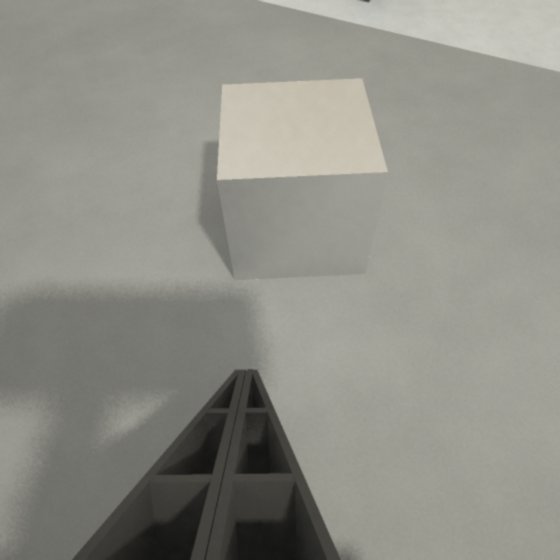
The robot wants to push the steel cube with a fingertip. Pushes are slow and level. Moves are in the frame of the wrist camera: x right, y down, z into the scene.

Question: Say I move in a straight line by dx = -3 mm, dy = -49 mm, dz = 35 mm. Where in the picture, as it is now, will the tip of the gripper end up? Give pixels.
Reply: [246, 213]

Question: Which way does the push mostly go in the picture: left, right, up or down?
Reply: up

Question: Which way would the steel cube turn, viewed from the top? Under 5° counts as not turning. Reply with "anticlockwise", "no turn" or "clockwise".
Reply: clockwise

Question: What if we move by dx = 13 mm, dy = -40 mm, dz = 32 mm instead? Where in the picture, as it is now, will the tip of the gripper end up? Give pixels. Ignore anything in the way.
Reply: [294, 238]

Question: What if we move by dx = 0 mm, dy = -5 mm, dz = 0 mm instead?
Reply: [247, 372]

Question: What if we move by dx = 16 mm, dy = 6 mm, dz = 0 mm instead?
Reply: [314, 417]

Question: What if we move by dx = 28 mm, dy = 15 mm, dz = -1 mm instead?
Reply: [364, 455]
